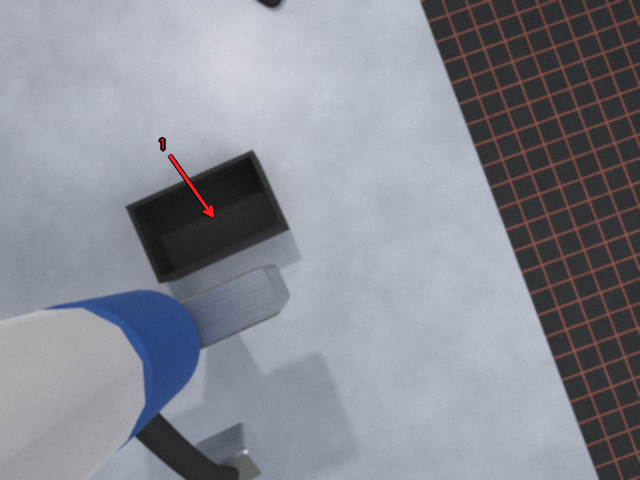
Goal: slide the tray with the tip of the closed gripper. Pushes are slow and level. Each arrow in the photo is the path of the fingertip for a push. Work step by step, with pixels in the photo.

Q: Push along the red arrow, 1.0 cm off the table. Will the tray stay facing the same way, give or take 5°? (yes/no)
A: Center of mass: (213, 218)
Path: (170, 156) to (212, 215)
The line of the push goes through the center of mass.
That leaves almost no lever to turn it.
Answer: yes
